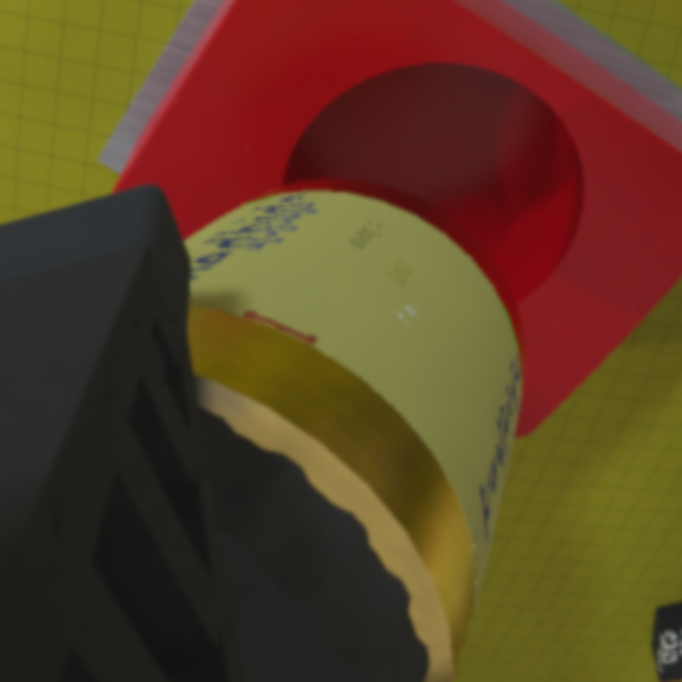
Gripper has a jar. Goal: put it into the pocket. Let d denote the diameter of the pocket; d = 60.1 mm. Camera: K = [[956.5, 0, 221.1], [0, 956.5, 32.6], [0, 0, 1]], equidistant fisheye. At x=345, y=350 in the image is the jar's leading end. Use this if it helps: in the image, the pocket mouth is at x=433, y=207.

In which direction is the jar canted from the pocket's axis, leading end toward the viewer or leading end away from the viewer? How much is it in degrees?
away, 17°
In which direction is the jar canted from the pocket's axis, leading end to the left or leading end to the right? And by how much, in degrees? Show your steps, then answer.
Leading end at x=345, y=350
50 mm back along its center line: x=233, y=507
If it were straight, that would be at x=333, y=602
The difference has a component of 91.9 px to the left
At about 8.71 px/mm, that's 91.9 / 8.71 = 10.6 mm
Its back end leans asin(10.6 / 50) = 12° that way, so its leading end points to the right
So: right, 12°
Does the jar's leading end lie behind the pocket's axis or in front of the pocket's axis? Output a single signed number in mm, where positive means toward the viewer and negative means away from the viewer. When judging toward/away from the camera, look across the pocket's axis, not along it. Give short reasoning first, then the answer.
Leading end at x=345, y=350, pocket at x=433, y=207
Gap along the axis ≈ 41.7 mm
Pushed straight in, it lands at x=349, y=219
Its miss has a component of 6.9 px away from the viewer
Scale that way ≈ 4.43 px/mm
Offset = 6.9 / 4.43 = 1.6 mm
So: -1.6
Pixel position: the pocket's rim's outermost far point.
x=437, y=330
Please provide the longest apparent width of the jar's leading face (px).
329 px
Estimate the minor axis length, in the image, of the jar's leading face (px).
298 px
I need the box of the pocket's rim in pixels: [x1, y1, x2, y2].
[280, 63, 584, 330]
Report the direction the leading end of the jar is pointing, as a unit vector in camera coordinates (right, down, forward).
[0.36, -0.06, 0.93]
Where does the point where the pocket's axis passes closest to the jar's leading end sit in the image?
x=450, y=336
